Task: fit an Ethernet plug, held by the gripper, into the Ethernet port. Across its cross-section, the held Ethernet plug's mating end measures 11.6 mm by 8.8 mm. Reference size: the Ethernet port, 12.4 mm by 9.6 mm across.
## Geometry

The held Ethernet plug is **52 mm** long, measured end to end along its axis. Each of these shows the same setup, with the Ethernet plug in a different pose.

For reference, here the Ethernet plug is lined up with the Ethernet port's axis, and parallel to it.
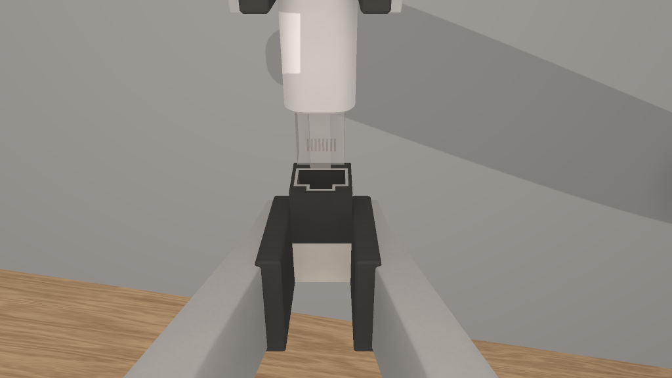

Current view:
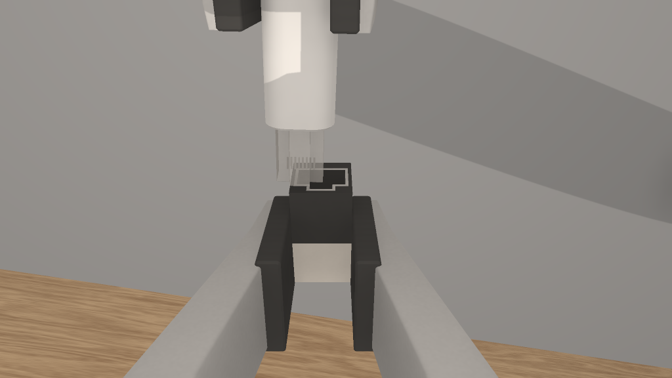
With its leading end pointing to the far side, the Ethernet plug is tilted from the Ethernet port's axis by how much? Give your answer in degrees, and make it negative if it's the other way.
-4
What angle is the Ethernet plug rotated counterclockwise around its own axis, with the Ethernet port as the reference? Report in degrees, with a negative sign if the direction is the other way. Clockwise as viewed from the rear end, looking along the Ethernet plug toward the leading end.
+1
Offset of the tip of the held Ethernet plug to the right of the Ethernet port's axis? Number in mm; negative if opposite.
-5
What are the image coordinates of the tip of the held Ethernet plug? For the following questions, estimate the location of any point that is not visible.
[300, 176]
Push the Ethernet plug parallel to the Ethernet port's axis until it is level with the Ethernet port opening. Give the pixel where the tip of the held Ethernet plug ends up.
[300, 178]
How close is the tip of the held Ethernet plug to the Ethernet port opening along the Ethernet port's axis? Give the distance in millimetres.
1 mm

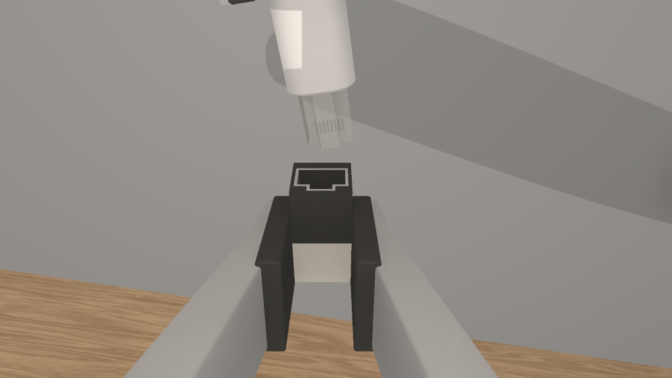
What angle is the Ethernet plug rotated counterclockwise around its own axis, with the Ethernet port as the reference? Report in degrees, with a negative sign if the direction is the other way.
0
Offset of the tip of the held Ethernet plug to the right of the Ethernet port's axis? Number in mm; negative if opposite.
+3
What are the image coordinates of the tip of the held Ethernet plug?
[330, 139]
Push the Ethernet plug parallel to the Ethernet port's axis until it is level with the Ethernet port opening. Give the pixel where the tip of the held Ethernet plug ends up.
[331, 167]
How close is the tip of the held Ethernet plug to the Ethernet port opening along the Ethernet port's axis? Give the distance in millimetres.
8 mm

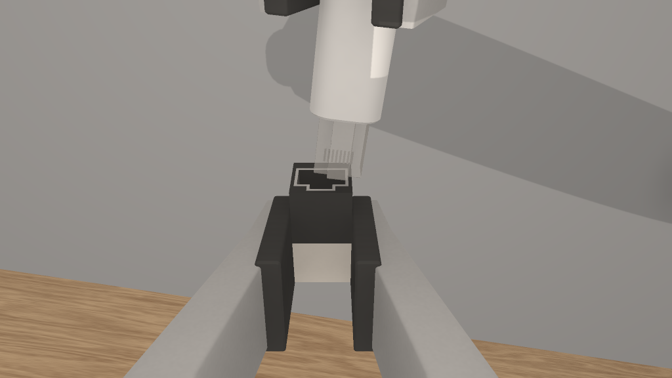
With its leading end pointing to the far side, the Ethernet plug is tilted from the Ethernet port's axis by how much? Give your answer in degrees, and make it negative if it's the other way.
-4
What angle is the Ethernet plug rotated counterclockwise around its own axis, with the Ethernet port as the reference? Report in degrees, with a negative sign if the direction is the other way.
-1
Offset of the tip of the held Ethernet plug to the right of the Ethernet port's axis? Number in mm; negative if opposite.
+4
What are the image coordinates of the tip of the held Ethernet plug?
[337, 170]
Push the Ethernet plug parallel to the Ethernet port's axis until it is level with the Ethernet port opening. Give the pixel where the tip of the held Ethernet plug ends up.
[337, 183]
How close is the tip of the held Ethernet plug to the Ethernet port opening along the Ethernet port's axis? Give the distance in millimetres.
4 mm

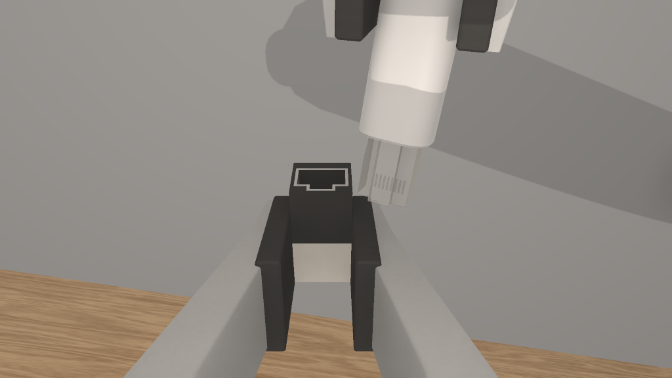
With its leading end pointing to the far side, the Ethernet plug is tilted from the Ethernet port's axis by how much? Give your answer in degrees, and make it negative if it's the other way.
-10
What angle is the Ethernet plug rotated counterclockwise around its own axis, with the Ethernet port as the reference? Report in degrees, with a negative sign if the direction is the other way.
-22
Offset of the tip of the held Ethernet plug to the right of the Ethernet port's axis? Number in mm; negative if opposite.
+16
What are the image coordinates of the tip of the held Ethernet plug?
[384, 196]
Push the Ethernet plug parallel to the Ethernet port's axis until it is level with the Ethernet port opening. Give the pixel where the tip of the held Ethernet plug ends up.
[384, 200]
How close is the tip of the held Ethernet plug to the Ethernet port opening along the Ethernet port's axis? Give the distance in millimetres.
1 mm

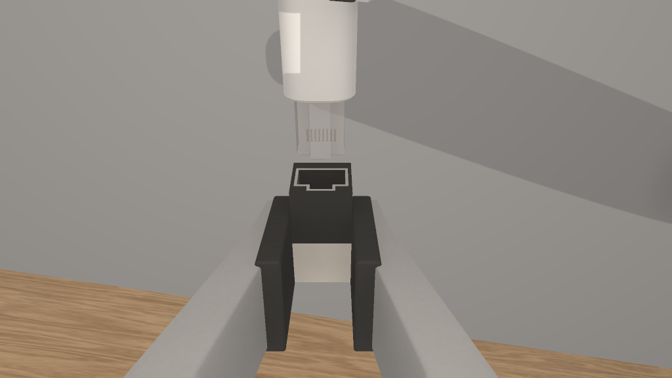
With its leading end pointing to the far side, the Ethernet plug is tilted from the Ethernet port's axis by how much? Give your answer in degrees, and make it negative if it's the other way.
0
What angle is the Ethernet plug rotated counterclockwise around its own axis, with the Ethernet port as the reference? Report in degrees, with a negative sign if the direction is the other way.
0
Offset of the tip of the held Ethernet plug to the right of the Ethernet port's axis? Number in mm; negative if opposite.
0
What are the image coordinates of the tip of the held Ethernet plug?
[321, 149]
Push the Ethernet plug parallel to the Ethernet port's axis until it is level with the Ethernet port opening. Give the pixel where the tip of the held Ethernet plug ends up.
[321, 176]
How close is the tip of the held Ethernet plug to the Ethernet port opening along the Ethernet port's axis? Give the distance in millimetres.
8 mm

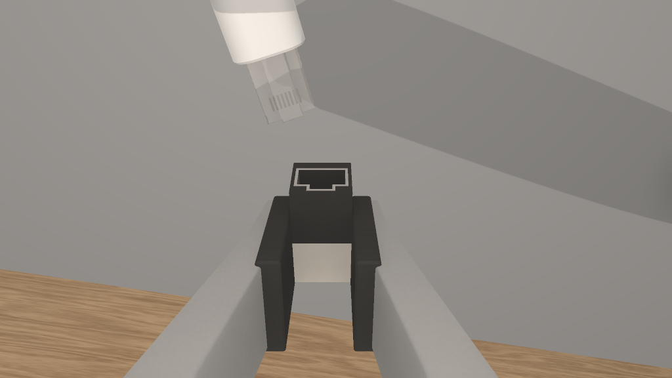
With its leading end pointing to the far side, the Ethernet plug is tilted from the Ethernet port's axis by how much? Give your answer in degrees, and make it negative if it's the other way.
-3
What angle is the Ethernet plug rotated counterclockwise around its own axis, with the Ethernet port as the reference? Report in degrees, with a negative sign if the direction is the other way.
+14
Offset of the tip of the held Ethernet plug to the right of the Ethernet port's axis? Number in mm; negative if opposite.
-7
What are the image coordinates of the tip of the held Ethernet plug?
[290, 112]
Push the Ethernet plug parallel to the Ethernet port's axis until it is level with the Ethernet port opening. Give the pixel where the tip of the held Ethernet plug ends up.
[293, 177]
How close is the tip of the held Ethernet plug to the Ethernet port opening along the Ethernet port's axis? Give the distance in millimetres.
18 mm
